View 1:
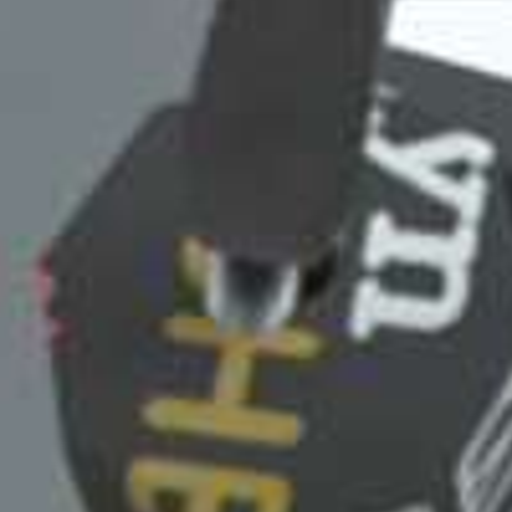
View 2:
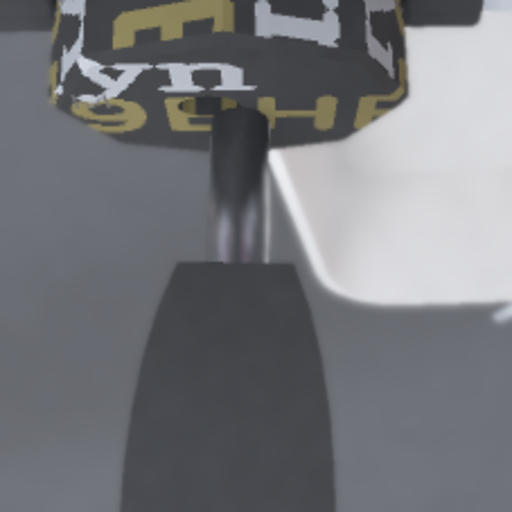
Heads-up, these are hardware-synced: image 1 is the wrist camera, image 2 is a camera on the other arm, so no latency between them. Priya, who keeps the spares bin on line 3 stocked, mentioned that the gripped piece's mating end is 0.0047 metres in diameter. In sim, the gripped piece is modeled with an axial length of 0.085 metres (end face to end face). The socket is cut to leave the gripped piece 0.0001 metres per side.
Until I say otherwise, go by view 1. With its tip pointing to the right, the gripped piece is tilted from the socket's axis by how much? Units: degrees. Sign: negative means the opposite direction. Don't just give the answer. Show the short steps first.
Tip at x=248, y=294
20 mm back along its center line: x=284, y=112
If it were straight, that would be at x=207, y=108
The difference has a component of 74.7 px to the right
At about 20.7 px/mm, that's 74.7 / 20.7 = 3.6 mm
Its back end leans asin(3.6 / 20) = 10° that way, so its tip points to the left
So: -10

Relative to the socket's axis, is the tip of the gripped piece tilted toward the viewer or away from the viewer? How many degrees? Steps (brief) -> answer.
Tip at x=248, y=294
20 mm back along its center line: x=284, y=112
If it were straight, that would be at x=207, y=108
The difference has a component of 19.1 px toward the viewer
At about 18.36 px/mm, that's 19.1 / 18.36 = 1.0 mm
Its back end leans asin(1.0 / 20) = 3° that way, so its tip points away from the viewer
So: 3 deg away

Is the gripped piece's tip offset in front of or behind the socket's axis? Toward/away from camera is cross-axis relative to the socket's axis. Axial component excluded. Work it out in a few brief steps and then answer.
View 1: tip at x=248, y=294, socket at x=295, y=261
View 2: tip at x=240, y=121, socket at x=208, y=106
Let g be the gap along the axis, d the offset away from view 1's camera, and s the offset to the right in view 1
s ≈ -2.8 mm
In view 1 it looks -1.1 mm out along the axis: 0.45 g + 0.89 d + 0.02 s = -1.1
In view 2 it looks 1.1 mm out along the axis: 0.95 g + 0.14 d - 0.28 s = 1.1
Solving: g = 0.5 mm, d = -1.4 mm
So: in front
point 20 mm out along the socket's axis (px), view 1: x=259, y=75
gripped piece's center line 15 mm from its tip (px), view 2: x=235, y=307
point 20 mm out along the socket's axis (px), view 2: x=206, y=378
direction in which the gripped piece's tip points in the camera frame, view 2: [0.02, -0.81, 0.59]
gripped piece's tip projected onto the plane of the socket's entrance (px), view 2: x=240, y=114
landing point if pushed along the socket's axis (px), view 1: x=249, y=299

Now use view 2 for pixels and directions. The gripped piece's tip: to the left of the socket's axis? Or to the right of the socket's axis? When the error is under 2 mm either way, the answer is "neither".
right

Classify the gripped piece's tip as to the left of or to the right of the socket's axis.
right
